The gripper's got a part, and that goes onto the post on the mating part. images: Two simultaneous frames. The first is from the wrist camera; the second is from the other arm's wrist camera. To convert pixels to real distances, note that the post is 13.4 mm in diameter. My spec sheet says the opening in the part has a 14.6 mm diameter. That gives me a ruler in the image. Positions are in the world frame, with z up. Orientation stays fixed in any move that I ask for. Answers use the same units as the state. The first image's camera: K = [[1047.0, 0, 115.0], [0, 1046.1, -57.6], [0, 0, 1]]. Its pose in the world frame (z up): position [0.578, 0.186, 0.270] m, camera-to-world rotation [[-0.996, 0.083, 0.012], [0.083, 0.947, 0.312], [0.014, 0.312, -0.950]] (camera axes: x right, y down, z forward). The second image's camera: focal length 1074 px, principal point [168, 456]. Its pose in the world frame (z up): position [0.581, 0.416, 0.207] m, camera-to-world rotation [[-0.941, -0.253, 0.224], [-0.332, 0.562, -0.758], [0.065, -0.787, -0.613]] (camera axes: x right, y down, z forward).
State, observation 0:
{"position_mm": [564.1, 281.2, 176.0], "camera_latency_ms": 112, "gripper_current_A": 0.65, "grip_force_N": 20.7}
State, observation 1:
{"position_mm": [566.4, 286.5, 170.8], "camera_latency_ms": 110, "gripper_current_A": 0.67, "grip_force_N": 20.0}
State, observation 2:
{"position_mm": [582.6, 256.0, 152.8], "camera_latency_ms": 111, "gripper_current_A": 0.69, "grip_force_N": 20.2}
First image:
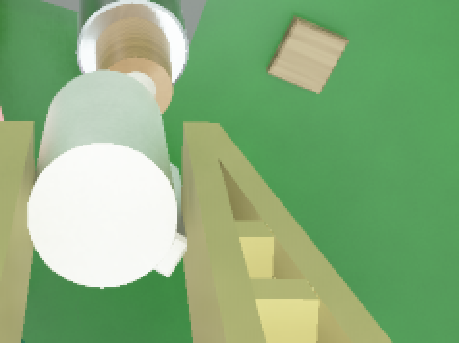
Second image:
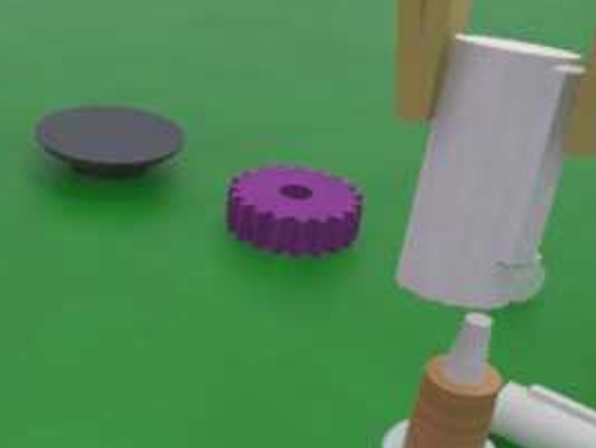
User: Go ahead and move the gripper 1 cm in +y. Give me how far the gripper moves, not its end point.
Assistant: [0.0, 10.0, 0.0]
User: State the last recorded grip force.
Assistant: 20.2 N
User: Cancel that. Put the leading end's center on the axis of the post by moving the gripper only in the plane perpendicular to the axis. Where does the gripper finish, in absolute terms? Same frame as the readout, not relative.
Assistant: [577.5, 257.2, 152.8]
